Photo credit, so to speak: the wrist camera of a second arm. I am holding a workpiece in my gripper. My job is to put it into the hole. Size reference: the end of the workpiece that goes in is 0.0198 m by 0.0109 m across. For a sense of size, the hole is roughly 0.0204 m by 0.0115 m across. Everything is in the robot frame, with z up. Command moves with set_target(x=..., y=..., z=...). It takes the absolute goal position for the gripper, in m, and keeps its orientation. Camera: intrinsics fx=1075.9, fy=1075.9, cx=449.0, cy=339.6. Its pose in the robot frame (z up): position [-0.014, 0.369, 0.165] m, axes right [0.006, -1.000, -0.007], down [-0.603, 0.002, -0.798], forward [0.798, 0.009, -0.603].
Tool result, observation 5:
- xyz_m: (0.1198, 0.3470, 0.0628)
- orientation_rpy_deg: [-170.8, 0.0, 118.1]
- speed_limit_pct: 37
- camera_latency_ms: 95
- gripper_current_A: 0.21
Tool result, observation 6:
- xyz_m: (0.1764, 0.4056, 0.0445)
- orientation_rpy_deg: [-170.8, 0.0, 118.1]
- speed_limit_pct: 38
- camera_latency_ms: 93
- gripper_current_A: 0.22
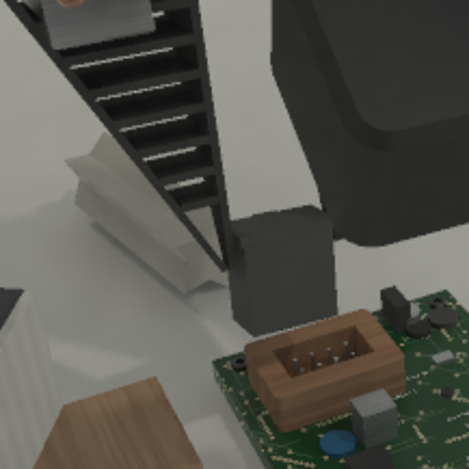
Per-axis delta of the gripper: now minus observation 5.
(0.0566, 0.0586, -0.0183)
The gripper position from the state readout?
(0.1764, 0.4056, 0.0445)
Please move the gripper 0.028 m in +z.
set_target(x=0.1764, y=0.4056, z=0.0725)
